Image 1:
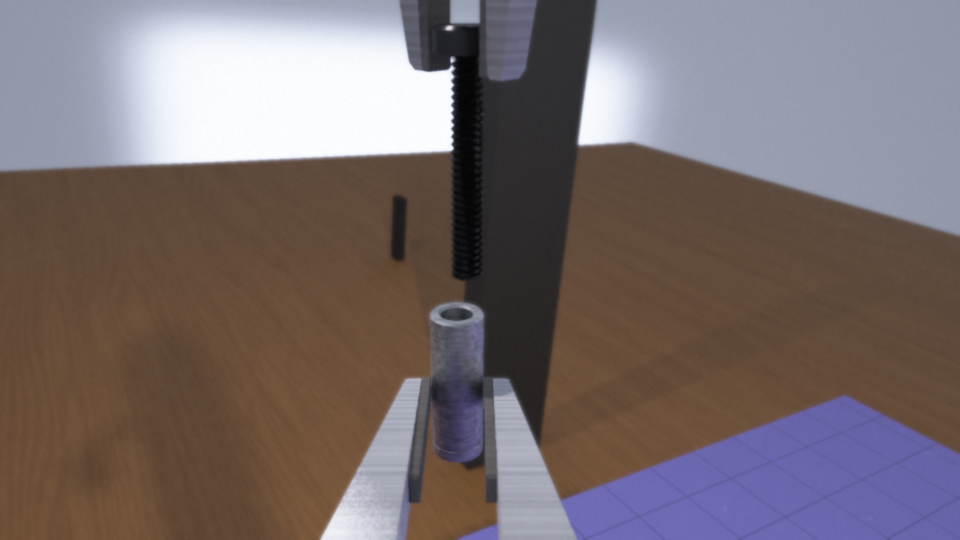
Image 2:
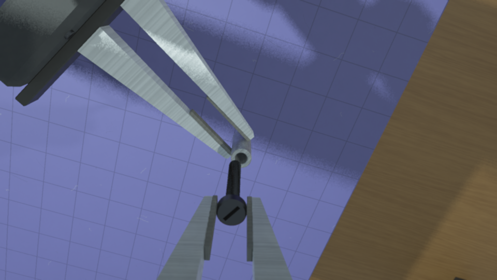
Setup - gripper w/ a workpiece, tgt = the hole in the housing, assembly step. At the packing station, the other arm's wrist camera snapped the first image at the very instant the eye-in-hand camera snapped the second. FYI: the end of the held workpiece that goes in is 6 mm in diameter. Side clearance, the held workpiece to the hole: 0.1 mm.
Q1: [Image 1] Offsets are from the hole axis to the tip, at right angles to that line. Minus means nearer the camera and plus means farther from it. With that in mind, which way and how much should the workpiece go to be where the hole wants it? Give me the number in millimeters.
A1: +2.0 mm
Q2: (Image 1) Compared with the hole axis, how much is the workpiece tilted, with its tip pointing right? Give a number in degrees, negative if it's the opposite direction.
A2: 0
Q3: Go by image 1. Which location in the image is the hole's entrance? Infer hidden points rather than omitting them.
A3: [456, 312]
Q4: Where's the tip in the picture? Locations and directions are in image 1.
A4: [466, 275]
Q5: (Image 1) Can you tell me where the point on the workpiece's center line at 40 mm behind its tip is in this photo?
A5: [467, 50]
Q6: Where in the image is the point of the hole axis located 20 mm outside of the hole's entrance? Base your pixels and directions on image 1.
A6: [455, 213]
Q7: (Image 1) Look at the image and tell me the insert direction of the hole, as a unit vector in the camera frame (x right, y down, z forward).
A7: [0.00, 0.92, 0.39]
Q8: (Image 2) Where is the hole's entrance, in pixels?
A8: [241, 158]
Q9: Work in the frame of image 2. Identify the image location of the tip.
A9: [235, 165]
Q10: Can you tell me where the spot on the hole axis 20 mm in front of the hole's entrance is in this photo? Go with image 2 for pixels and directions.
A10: [240, 175]
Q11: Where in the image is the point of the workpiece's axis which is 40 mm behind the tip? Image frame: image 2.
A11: [231, 207]
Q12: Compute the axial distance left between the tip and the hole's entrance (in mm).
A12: 8.6 mm
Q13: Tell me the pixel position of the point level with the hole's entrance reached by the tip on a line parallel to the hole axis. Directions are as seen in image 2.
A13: [235, 158]
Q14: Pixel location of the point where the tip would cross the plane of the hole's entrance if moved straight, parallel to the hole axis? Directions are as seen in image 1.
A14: [467, 317]
